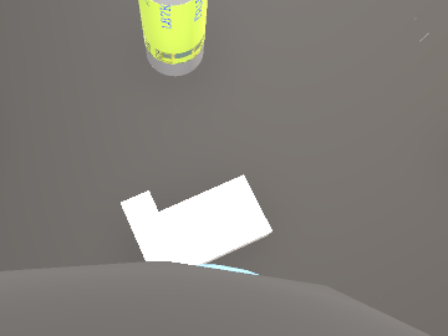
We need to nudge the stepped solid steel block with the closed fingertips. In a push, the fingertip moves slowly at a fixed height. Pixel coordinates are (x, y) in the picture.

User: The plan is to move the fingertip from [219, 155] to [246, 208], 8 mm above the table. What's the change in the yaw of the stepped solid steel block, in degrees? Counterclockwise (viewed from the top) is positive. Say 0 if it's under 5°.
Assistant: -30
